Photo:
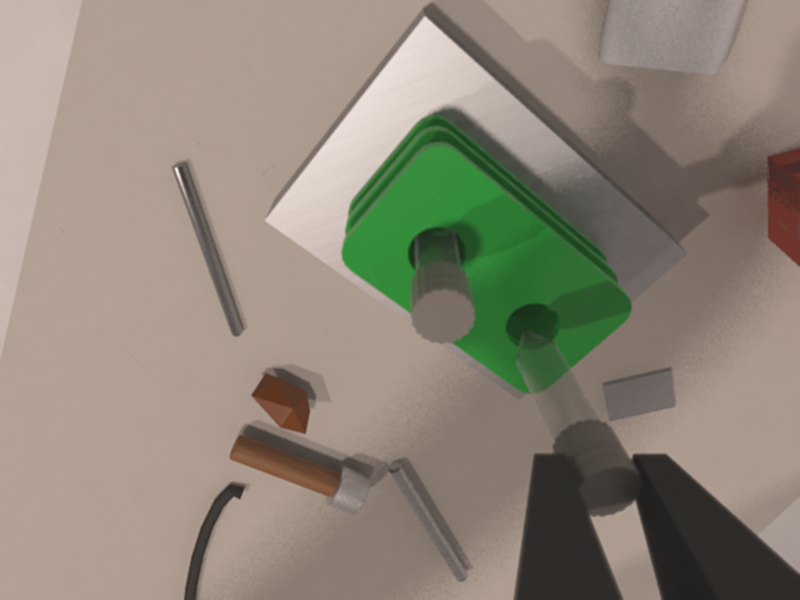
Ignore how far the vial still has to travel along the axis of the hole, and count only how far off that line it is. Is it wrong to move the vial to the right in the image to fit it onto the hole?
No

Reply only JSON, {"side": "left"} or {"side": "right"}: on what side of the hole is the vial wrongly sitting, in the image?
{"side": "left"}

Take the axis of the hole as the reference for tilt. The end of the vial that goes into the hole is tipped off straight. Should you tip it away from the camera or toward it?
away

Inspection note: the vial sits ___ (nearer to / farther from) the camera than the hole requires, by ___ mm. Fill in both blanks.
Nearer to, 1.1 mm

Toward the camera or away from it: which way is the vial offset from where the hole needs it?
Toward

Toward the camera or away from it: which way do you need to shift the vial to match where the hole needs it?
Away

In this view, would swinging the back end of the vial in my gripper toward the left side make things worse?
No
